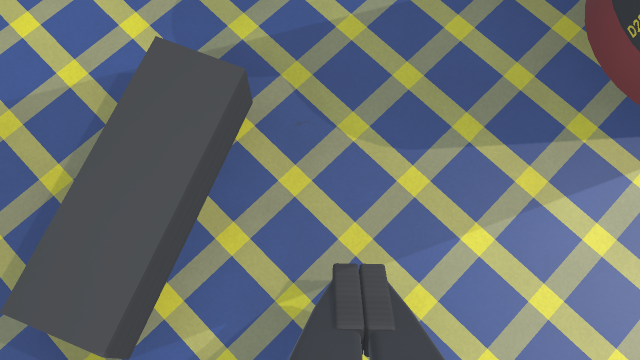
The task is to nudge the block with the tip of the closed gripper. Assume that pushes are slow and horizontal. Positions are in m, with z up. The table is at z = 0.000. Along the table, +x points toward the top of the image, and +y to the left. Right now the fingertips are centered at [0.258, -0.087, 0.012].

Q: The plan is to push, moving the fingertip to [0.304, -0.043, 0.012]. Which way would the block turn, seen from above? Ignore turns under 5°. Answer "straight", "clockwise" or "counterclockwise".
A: counterclockwise

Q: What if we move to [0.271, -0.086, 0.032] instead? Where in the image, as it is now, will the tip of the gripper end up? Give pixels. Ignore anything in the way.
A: [359, 197]
